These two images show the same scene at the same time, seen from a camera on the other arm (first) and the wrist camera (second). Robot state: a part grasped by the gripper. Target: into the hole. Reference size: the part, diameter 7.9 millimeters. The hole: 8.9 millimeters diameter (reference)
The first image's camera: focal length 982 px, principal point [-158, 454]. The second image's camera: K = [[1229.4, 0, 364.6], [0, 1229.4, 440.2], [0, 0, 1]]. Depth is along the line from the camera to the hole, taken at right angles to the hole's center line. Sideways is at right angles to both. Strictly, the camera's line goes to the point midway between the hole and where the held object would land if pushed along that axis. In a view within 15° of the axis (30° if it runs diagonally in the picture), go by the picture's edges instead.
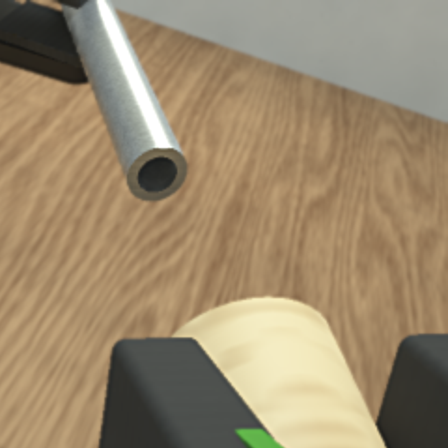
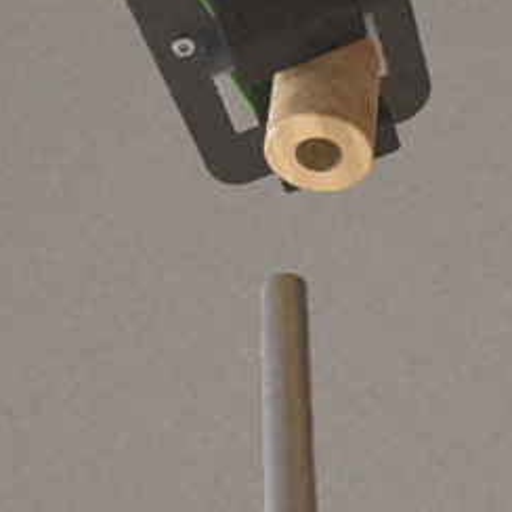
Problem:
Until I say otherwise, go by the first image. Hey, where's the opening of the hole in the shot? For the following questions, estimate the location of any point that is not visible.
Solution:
[238, 361]
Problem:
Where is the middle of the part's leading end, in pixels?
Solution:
[157, 174]
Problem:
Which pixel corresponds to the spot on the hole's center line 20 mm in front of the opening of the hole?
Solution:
[196, 249]
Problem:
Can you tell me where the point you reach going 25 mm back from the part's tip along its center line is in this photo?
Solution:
[123, 94]
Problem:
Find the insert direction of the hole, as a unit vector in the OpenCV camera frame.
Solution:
[0.01, 0.77, -0.64]
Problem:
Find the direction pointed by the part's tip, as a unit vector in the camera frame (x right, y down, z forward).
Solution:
[-0.03, 0.69, -0.72]
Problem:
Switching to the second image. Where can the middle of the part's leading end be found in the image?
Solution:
[284, 287]
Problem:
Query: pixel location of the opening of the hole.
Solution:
[318, 154]
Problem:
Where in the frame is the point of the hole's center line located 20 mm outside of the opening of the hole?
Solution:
[309, 239]
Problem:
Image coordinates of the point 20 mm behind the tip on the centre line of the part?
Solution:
[287, 387]
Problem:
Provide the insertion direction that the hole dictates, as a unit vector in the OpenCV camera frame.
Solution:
[0.06, -0.85, 0.52]
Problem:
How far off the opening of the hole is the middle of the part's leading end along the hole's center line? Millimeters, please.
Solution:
32.5 mm
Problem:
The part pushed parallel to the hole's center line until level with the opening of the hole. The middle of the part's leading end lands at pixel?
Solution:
[301, 145]
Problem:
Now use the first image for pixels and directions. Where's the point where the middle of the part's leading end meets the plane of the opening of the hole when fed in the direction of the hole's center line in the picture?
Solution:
[218, 346]
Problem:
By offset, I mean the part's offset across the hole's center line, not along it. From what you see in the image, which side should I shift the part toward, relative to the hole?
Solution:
The right
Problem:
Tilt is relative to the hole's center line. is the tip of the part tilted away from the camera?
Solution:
no
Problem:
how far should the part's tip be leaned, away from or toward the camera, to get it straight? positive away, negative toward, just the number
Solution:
+7°
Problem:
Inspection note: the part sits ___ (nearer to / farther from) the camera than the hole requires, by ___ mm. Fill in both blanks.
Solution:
Nearer to, 3.5 mm
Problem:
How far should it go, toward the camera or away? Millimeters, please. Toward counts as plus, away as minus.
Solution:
-3.5 mm
